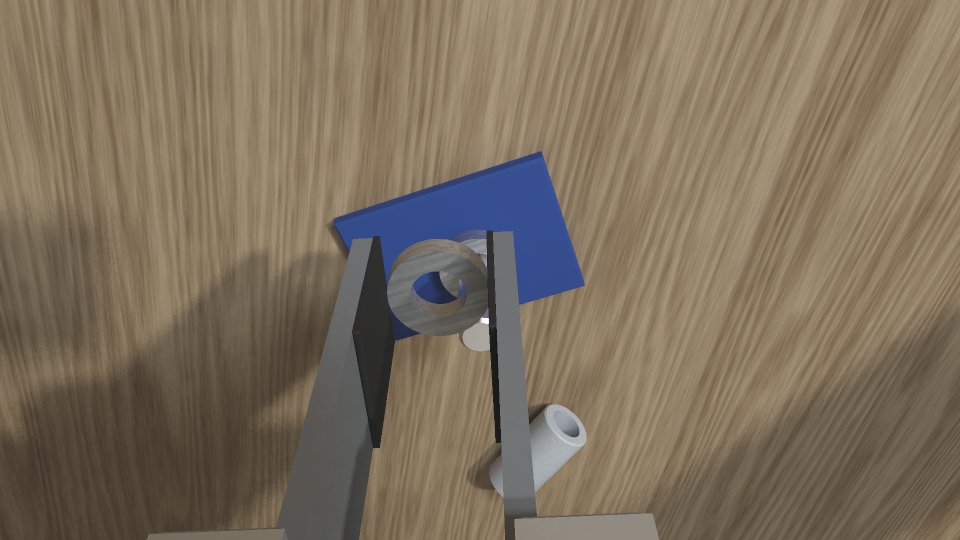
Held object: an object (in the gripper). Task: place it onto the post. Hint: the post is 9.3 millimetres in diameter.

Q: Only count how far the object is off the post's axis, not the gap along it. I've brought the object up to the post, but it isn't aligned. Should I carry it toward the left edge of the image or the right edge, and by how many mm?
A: The right edge, 7.9 mm

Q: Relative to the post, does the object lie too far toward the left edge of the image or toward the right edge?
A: It lies too far toward the left edge.

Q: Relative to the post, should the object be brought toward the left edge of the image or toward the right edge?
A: It should be brought toward the right edge.

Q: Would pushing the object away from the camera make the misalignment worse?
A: No
